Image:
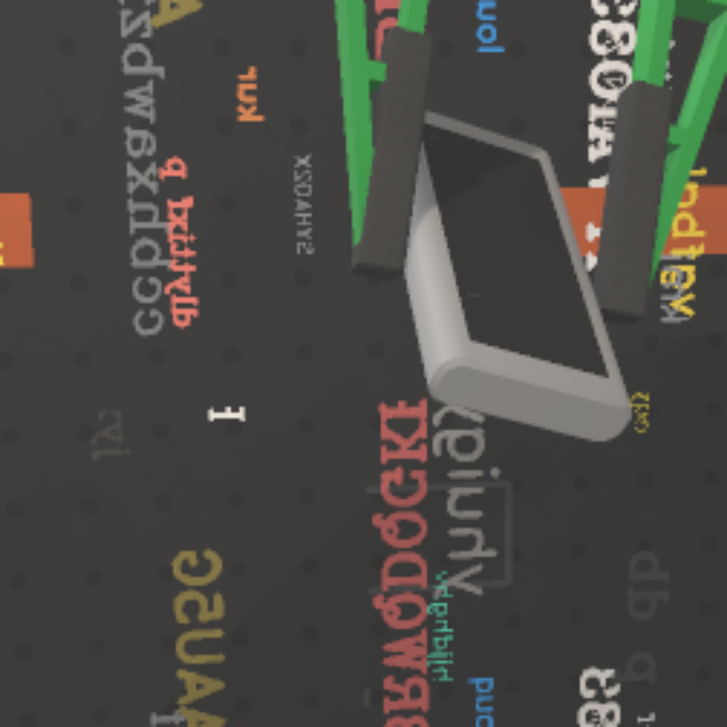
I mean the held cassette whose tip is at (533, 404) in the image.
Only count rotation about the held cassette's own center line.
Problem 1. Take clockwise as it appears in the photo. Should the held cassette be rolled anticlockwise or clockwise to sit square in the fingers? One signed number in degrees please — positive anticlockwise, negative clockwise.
9

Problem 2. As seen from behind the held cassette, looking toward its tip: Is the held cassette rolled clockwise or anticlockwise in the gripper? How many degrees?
anticlockwise, 9°

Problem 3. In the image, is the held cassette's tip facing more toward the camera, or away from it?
toward
